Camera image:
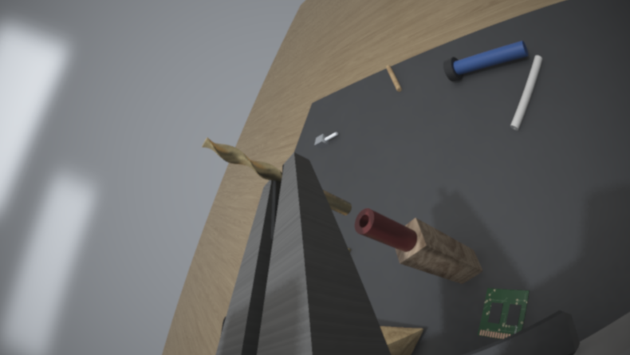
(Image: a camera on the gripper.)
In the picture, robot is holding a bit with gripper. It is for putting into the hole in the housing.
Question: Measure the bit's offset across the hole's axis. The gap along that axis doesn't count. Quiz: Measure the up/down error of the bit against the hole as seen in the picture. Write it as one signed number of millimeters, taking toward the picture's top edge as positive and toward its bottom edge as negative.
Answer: +2 mm
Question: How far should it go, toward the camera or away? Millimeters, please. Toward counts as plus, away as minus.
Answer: +2 mm
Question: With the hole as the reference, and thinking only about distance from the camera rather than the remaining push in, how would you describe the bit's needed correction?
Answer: Closer to the camera
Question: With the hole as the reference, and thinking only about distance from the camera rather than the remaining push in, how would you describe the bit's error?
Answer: Further from the camera than the target
